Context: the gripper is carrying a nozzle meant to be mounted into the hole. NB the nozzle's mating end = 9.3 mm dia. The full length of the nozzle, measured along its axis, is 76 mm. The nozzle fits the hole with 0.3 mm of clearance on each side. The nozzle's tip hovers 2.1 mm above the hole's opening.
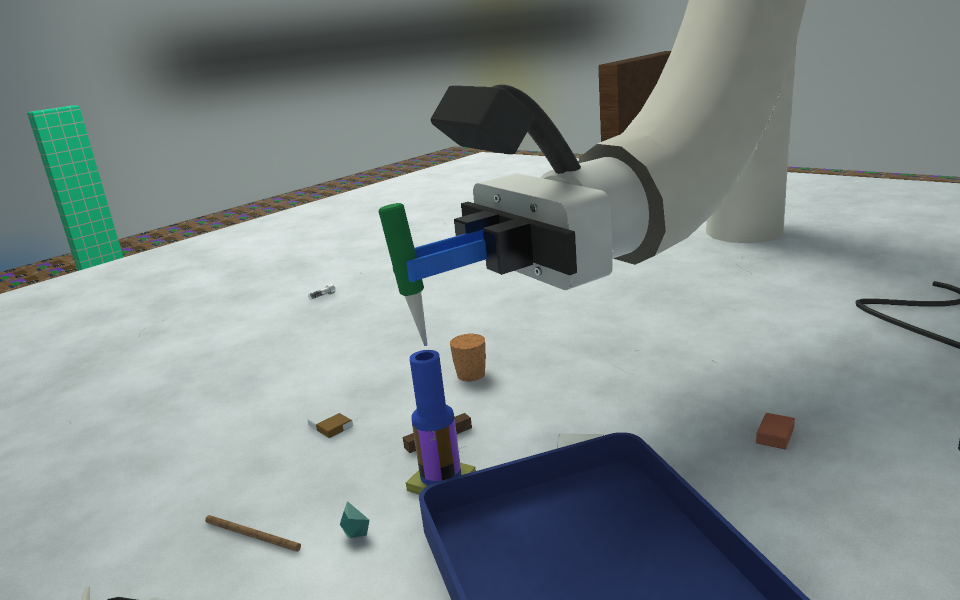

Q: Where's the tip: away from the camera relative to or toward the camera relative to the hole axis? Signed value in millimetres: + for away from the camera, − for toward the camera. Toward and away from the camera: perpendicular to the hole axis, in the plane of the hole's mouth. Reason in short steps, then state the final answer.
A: Tip at [425, 345], hole at [424, 356]
Gap along the axis ≈ 2.1 mm
Pushed straight in, it lands at [426, 348]
Its miss has a component of 7.1 px away from the camera
Scale that way ≈ 0.81 px/mm
Offset = 7.1 / 0.81 = 8.8 mm
Final answer: +8.8

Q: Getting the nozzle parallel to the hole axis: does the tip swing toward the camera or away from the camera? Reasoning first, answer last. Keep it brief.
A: If it were straight, the nozzle would be seen about 65° from end-on
It's seen about 70° from end-on
Its upper end leans 70 - 65 = 5° away from the camera, so its tip points toward the camera
Final answer: away
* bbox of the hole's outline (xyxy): [414, 352, 433, 360]
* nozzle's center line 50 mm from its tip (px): [403, 255]
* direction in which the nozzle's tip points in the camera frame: [0.21, 0.93, 0.30]
